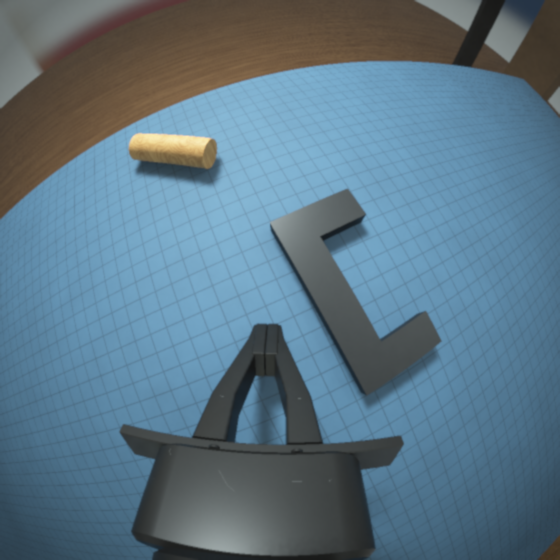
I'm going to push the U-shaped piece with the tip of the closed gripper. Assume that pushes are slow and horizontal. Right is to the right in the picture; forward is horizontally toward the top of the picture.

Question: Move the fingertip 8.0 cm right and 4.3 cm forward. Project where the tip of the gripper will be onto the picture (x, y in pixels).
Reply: (368, 277)

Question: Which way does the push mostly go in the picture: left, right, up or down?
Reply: right

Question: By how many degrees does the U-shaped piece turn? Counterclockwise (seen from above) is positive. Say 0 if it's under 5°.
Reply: 0

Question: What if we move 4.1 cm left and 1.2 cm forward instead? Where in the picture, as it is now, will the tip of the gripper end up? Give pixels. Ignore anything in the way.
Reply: (214, 317)
